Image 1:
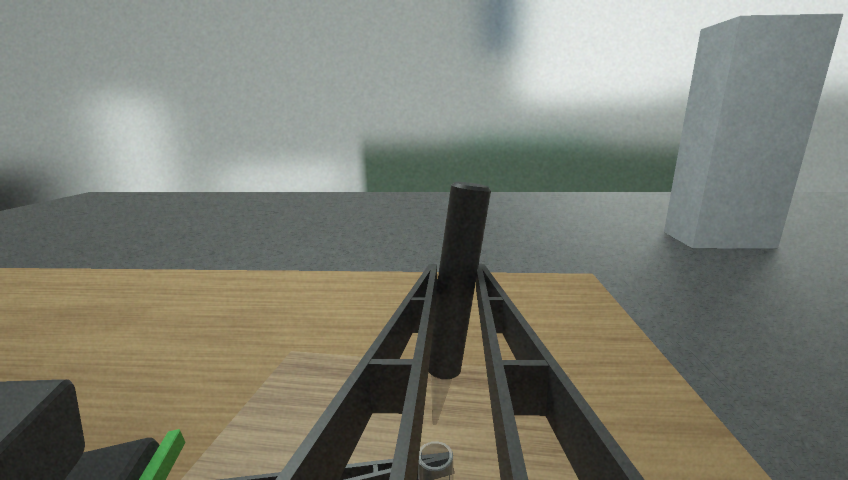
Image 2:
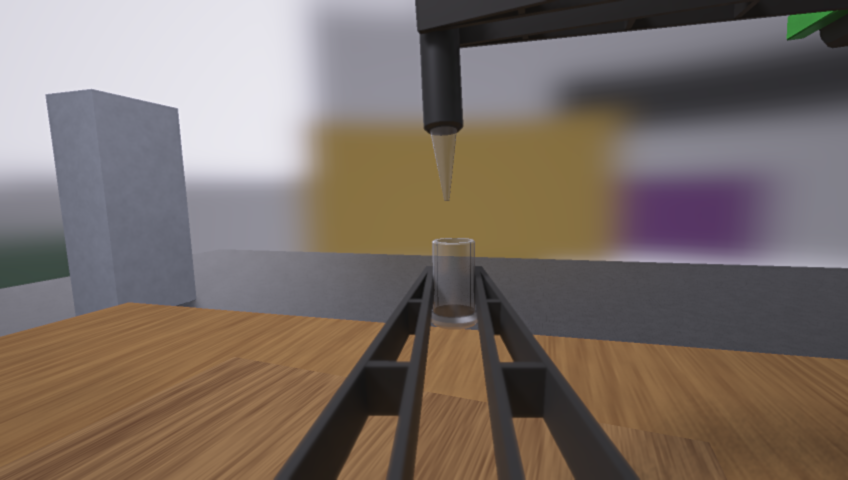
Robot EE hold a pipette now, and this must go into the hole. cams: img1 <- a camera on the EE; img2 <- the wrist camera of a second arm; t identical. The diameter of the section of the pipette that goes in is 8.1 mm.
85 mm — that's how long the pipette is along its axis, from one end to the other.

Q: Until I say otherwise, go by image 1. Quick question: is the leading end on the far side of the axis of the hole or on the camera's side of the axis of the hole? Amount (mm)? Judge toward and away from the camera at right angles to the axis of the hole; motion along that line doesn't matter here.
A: Far side, 2 mm

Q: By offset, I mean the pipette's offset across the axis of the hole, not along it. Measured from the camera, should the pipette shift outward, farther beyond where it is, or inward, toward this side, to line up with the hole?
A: Inward

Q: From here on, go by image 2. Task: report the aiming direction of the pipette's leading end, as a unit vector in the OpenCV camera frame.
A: [0.04, 1.00, -0.02]

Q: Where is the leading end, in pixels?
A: (446, 200)

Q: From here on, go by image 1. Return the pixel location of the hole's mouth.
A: (435, 454)

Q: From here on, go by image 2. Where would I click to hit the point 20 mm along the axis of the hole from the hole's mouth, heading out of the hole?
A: (453, 174)

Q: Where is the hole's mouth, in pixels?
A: (453, 240)

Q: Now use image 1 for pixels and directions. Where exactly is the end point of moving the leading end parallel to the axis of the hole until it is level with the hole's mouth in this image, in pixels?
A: (435, 450)

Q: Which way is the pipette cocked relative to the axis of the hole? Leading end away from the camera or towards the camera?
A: Towards

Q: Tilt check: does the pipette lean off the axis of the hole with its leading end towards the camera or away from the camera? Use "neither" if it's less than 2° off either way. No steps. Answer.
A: Towards

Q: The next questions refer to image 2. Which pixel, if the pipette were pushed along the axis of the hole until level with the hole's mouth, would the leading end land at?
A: (447, 240)

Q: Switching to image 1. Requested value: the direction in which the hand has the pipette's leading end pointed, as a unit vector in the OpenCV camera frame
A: [-0.13, 0.96, 0.25]

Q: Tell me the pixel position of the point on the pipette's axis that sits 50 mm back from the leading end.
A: (454, 293)

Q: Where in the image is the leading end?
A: (434, 423)

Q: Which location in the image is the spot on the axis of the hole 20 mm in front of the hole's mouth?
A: (433, 409)

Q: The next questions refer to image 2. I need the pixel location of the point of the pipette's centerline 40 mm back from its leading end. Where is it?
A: (440, 70)

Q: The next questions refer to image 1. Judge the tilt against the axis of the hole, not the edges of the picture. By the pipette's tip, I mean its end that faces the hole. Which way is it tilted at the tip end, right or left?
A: left

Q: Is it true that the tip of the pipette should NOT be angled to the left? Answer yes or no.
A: yes

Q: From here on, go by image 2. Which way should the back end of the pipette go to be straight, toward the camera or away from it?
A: Toward the camera, by 10°.

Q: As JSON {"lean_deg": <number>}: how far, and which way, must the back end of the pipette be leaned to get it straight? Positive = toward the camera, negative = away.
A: {"lean_deg": 10}
